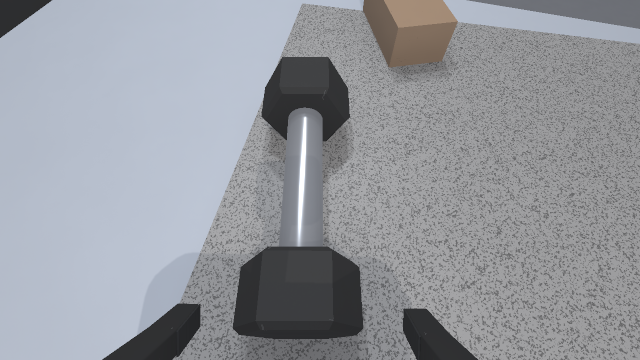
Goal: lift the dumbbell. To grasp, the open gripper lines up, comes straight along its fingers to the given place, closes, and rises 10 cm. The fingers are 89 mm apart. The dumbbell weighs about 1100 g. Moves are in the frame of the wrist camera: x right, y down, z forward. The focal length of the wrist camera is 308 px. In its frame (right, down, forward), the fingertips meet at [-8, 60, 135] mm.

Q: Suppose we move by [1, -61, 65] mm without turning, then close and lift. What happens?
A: It's held firmly, and lifts cleanly.

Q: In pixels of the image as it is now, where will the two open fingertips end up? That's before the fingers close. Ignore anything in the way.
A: [240, 177] and [377, 180]

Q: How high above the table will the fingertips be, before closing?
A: 19 mm
